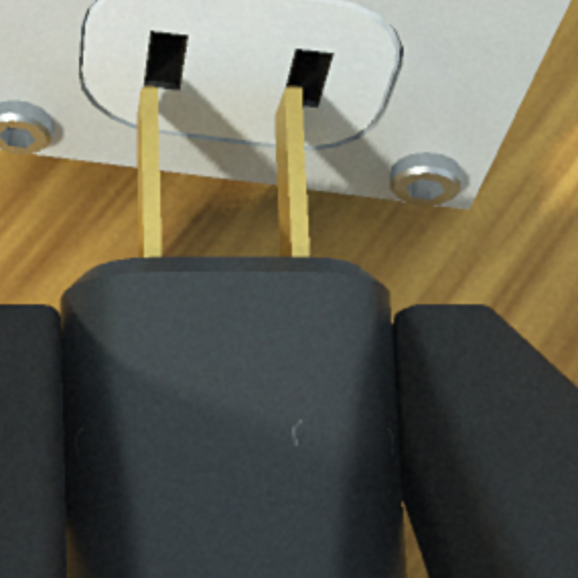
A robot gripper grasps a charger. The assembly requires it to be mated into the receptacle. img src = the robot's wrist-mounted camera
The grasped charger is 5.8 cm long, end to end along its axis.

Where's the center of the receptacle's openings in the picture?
(236, 70)
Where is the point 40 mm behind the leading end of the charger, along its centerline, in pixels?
(231, 540)
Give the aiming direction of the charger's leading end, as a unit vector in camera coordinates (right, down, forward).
[0.00, -0.96, 0.26]
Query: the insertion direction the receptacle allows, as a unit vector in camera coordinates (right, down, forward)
[0.14, -0.88, 0.44]
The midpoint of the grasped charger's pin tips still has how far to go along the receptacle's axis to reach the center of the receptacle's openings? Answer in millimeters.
1.6 mm
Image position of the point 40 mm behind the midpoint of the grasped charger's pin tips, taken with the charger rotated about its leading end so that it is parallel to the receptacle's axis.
(171, 510)
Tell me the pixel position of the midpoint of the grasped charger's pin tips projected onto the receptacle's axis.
(234, 85)
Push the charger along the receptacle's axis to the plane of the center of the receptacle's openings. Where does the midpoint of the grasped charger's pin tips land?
(218, 84)
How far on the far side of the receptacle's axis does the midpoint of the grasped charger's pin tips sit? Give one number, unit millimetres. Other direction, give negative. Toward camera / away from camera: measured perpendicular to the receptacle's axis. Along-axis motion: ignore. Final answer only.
2.3
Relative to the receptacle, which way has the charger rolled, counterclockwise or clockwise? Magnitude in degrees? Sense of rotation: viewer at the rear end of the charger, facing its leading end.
0°
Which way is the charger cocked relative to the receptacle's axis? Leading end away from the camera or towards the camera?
Towards
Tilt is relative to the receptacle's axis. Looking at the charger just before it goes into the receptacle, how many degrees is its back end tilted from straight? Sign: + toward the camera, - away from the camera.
-12°
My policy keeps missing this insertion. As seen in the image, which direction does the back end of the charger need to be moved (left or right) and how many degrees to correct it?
Left, 8 degrees
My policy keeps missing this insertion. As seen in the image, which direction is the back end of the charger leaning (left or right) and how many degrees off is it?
Right, 8 degrees
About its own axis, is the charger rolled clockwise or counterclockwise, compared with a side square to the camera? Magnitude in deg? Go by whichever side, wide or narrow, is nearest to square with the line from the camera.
Clockwise, 7°
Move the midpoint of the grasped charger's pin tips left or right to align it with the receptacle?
Right
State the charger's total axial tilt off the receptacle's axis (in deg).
14°
